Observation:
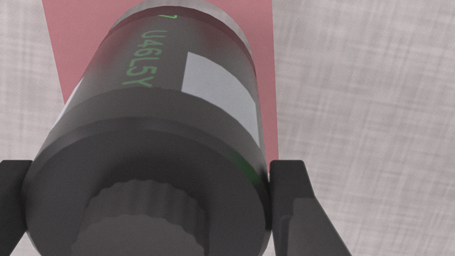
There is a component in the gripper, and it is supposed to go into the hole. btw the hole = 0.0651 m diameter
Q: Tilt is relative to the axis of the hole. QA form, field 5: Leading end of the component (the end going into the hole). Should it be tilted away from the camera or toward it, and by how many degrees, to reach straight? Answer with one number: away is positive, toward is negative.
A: 10°
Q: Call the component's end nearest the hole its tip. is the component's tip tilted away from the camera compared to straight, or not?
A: no
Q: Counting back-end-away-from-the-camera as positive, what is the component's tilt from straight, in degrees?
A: 10 degrees
